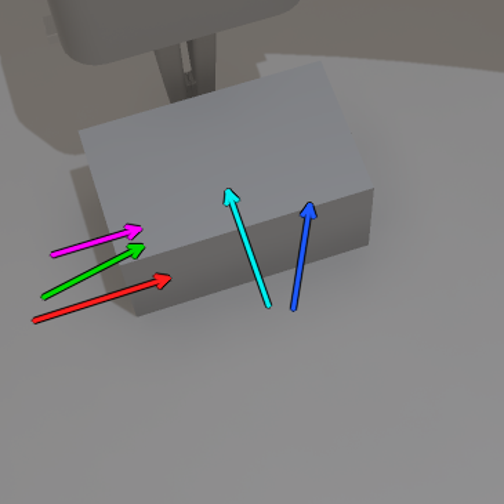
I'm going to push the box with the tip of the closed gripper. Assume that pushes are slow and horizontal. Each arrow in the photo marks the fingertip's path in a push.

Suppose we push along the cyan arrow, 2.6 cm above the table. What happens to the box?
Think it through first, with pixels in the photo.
The push goes from [268, 305] to [228, 191].
In the photo, it goes mostly up.
The center of mass is at [228, 189].
The push's line passes through the center of mass.
Pushing up, through the center of mass, slides it with almost no turn.
Answer: It slides along with almost no turn.
